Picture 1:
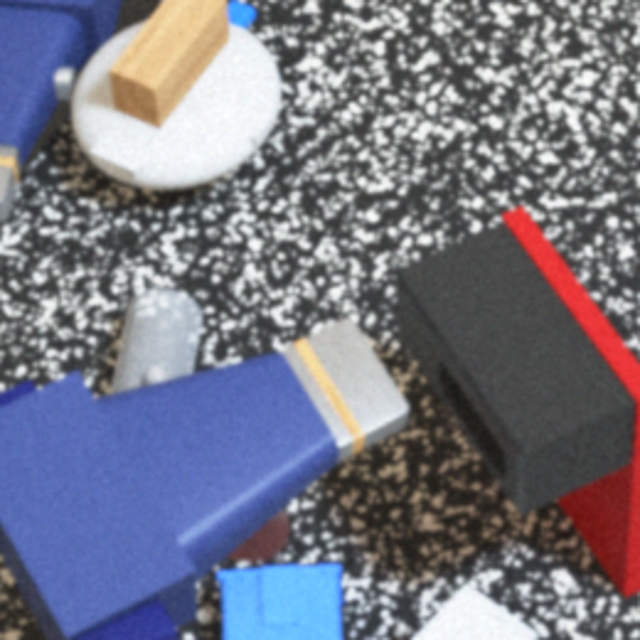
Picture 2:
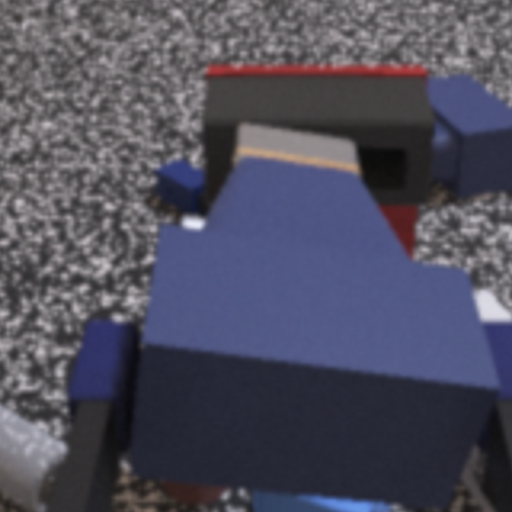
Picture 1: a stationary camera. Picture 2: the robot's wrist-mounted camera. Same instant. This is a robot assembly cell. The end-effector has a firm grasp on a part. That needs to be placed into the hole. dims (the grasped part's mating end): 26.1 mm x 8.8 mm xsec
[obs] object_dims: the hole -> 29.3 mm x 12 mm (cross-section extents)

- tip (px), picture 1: [379, 370]
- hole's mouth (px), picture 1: [472, 419]
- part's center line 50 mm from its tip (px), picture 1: [177, 473]
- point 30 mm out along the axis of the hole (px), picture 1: [351, 475]
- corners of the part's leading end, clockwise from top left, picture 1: [351, 317], [409, 408], [407, 423], [350, 333]
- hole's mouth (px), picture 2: [348, 168]
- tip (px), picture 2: [293, 148]
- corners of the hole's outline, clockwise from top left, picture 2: [288, 146], [408, 147], [406, 190], [289, 189]
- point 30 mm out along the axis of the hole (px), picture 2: [353, 232]
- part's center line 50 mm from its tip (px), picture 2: [300, 278]
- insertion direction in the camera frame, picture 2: [0.00, -0.63, 0.78]
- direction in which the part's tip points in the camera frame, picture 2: [-0.03, -0.65, 0.76]
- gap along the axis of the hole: 16 mm
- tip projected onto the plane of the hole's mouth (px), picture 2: [294, 119]
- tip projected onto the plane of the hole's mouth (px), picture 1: [442, 341]

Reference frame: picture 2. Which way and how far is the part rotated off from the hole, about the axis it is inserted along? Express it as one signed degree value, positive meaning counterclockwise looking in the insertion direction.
-11°

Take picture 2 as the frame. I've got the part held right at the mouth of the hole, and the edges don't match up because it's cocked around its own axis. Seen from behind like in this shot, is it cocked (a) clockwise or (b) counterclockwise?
a

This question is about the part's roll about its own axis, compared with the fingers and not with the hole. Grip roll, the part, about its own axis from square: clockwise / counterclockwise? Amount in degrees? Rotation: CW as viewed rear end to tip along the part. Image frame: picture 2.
clockwise, 11°

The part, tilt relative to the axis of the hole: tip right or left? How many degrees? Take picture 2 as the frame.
left, 2°

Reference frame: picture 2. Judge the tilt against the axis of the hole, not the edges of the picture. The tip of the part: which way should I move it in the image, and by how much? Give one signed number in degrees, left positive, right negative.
-2°

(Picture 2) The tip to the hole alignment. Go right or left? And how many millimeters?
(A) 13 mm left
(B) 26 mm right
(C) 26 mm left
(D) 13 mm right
D

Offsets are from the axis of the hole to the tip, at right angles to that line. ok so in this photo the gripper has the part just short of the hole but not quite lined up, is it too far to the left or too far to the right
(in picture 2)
too far to the left

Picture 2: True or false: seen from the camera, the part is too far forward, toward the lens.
True

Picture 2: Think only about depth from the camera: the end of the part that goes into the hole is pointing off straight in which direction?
Toward the camera

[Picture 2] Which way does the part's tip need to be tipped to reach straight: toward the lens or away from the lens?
Away from the lens, by 2°.
